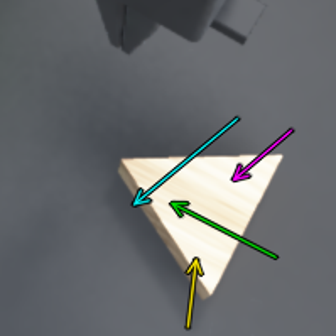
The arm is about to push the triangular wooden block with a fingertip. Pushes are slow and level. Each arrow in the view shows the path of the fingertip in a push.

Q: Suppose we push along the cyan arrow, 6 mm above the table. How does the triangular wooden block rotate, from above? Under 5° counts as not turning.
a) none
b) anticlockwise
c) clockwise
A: b
